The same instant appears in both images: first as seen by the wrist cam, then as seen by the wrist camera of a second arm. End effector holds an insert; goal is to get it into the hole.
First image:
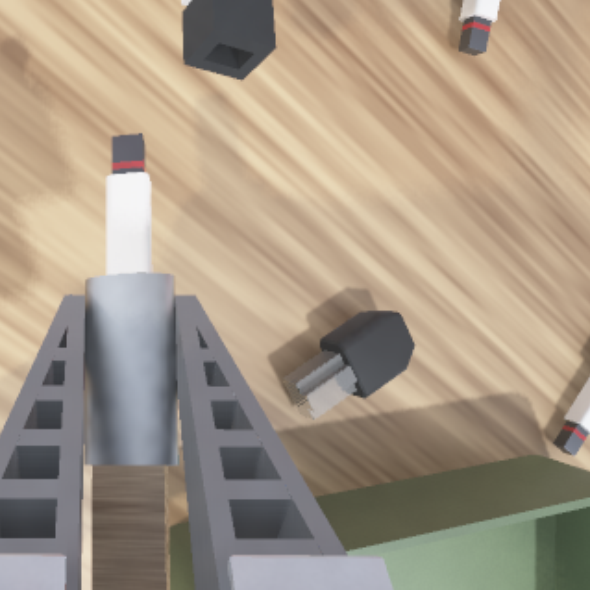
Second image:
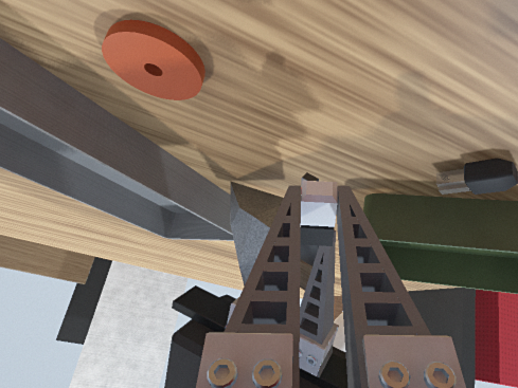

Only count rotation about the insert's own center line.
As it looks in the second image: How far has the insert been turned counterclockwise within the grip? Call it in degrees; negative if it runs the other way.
-11
